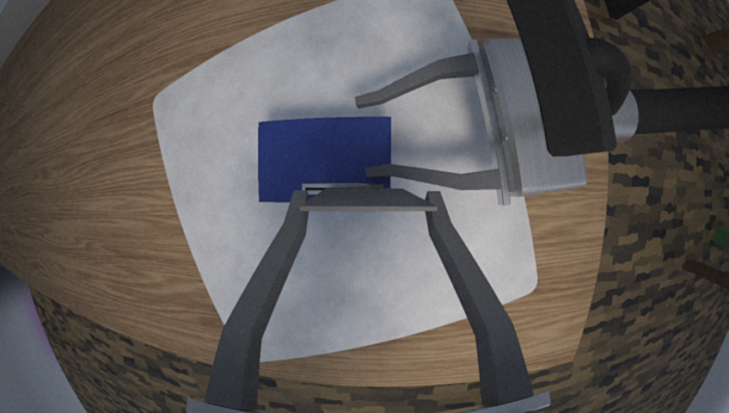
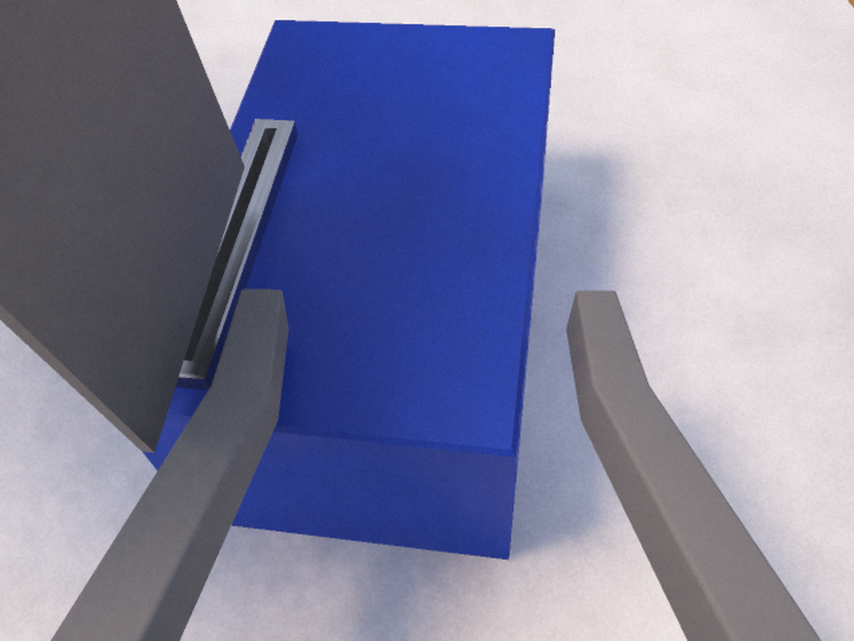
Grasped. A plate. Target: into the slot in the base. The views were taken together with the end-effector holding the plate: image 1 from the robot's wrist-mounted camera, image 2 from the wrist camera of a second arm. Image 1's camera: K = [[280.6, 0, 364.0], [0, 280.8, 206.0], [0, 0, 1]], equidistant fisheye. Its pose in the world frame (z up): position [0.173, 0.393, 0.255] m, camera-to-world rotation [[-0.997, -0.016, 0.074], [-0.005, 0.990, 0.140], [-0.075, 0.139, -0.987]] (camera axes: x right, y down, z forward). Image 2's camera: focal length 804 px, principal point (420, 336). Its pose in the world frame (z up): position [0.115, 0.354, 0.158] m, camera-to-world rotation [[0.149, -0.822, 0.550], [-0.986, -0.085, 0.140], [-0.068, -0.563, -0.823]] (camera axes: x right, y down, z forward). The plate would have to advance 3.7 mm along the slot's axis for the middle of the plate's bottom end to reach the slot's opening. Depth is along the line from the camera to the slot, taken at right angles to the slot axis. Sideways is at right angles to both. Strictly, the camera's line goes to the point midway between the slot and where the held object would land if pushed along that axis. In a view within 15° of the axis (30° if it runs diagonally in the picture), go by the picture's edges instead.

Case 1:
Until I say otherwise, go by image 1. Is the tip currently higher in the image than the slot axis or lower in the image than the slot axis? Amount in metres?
0.0001 m higher
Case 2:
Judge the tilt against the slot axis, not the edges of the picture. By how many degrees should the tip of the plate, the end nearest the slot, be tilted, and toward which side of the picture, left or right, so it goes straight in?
6° to the right
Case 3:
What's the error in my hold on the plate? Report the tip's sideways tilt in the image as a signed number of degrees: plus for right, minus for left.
-6°
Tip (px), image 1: (364, 189)
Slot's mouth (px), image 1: (341, 189)
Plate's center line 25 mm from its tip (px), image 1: (365, 192)
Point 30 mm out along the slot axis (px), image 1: (333, 192)
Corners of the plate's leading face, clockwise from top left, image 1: (326, 188), (401, 188), (401, 191), (326, 191)
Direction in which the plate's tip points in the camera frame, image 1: [-0.02, -0.14, 0.99]
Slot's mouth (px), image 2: (232, 232)
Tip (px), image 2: (198, 296)
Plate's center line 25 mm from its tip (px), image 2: (140, 200)
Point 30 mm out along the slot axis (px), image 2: (180, 97)
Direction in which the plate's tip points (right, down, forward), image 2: [0.08, 0.48, 0.87]
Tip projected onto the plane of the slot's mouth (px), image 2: (205, 309)
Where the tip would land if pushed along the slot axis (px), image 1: (364, 189)
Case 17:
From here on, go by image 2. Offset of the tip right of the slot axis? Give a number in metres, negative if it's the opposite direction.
-0.0096
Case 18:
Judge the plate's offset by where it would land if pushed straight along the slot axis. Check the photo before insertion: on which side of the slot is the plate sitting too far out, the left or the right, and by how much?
The left, 9.6 mm
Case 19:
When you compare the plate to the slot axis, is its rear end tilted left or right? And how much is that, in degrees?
3 degrees left
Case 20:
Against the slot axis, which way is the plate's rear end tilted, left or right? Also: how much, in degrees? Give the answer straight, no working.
3 degrees left
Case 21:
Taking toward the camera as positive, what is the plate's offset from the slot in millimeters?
14.4 mm
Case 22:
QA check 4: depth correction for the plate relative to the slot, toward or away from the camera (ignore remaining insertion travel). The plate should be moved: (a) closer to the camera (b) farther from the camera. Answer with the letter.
b
